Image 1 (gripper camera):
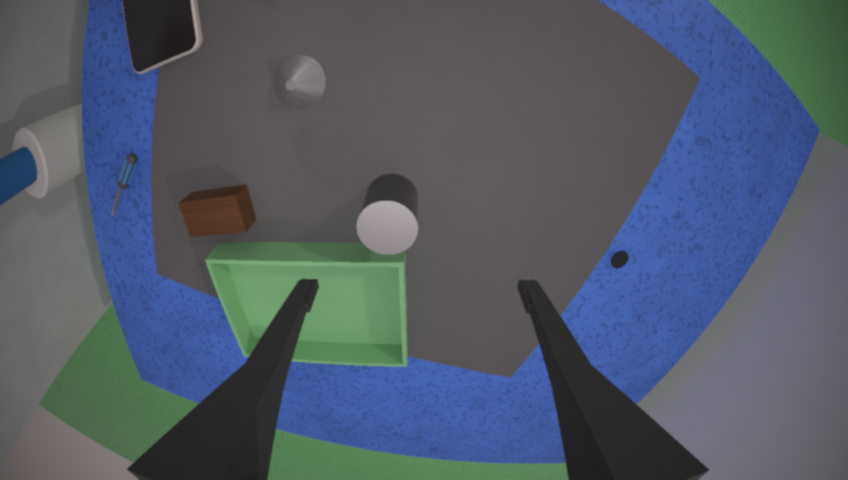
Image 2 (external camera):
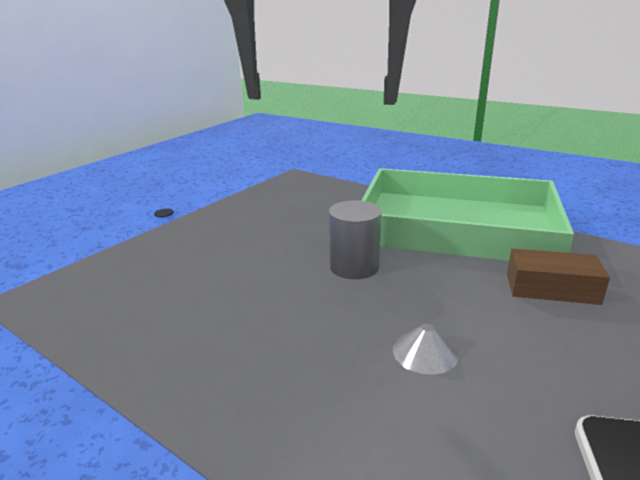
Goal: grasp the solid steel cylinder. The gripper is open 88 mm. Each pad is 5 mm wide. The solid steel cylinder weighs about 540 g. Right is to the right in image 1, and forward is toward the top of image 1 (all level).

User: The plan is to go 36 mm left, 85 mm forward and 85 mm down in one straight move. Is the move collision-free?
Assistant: Yes
